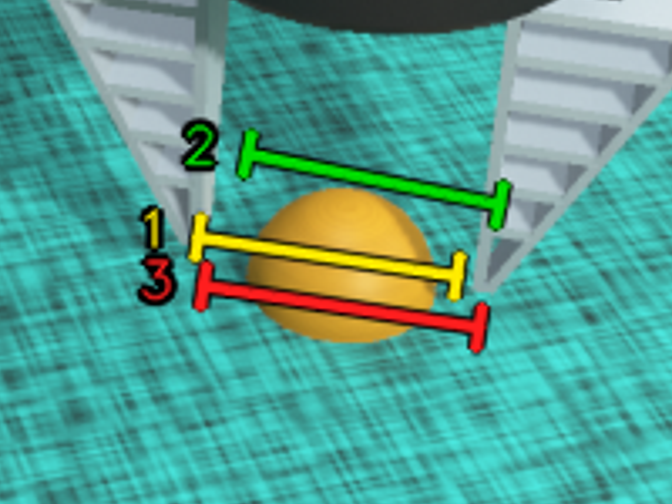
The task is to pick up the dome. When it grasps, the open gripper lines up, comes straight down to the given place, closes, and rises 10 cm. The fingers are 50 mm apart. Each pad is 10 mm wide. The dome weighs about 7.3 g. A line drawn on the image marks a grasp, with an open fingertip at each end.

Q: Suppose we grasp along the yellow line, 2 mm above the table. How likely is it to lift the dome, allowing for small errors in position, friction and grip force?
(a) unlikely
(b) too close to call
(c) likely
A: c
